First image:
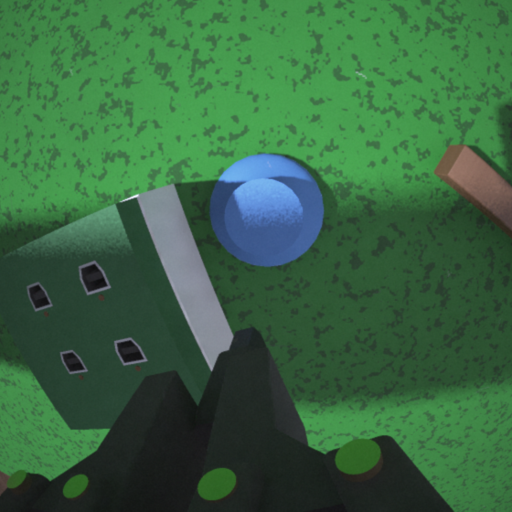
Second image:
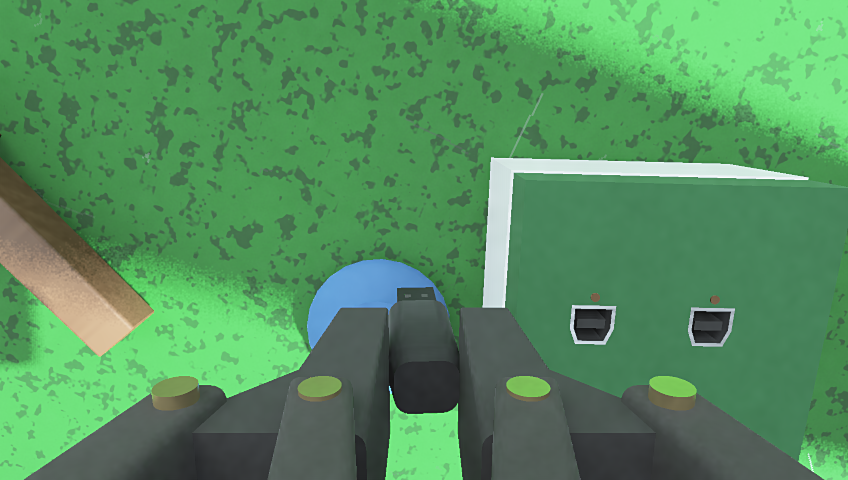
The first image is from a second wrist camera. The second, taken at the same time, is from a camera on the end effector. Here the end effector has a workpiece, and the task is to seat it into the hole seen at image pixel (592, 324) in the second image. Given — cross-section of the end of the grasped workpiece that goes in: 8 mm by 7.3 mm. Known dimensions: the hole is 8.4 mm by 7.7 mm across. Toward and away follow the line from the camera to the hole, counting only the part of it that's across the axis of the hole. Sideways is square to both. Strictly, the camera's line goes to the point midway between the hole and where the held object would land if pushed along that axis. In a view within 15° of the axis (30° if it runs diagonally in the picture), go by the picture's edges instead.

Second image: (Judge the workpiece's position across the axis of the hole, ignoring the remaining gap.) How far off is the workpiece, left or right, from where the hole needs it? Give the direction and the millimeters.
34.1 mm left

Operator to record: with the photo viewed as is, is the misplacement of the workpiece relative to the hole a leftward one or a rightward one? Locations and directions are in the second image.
Leftward

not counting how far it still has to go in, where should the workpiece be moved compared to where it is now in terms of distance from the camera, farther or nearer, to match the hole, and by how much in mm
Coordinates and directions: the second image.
farther, 21.7 mm

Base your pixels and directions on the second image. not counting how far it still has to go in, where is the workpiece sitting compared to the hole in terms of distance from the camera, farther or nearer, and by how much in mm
nearer, 21.7 mm

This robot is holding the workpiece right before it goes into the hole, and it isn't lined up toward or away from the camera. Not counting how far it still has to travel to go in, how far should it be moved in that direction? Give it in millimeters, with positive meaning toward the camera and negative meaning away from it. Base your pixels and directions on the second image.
-21.7 mm

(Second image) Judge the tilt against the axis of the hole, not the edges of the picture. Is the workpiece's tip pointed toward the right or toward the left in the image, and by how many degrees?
Toward the left, 2.4°
